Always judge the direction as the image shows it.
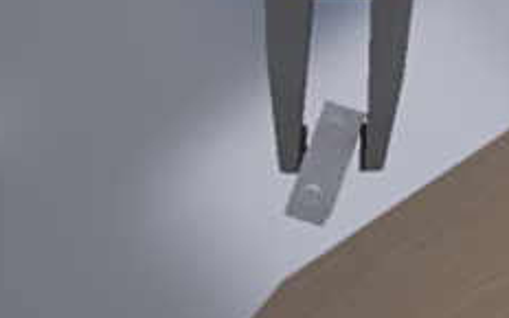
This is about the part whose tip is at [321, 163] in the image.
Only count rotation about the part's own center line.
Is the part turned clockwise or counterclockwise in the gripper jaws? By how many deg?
18 degrees clockwise
